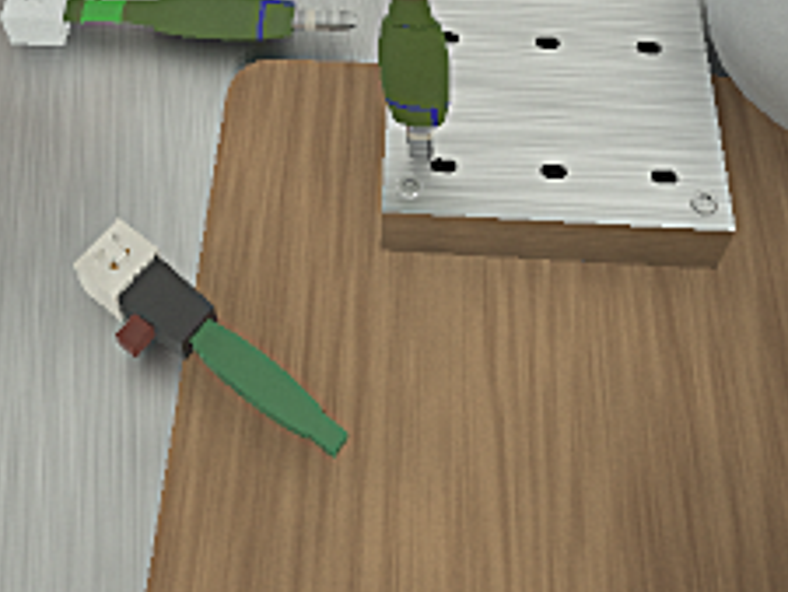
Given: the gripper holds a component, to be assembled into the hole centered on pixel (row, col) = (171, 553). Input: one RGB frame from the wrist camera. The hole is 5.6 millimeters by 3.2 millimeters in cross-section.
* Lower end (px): (421,157)
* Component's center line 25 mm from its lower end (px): (416,92)
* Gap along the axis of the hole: 0.3 mm
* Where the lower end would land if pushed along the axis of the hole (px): (421,158)

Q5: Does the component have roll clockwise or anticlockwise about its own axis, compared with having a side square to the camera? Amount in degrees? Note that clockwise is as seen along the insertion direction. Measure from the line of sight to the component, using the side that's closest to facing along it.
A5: Can't tell exactly from this view: somewhere between 23.0 deg clockwise and 13.0 deg anticlockwise. A closer look or another angle would help.

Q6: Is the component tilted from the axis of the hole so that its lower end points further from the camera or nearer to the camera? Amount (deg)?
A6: 1.1 deg further

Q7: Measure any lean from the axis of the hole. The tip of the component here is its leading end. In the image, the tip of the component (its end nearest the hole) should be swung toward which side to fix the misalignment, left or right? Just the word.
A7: left

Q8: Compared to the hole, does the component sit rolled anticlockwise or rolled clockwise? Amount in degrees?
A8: Hard to tell from this view: probably between 19.0 deg clockwise and 16.0 deg anticlockwise. I'd look again from closer, or from another side.
